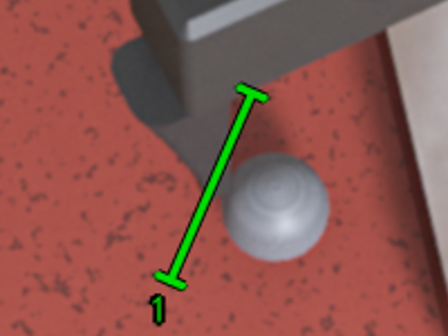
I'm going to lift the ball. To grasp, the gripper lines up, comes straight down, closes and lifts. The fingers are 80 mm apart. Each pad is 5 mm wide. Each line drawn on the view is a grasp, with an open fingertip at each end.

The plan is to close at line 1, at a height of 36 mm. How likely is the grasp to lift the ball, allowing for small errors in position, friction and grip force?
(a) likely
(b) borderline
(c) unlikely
c
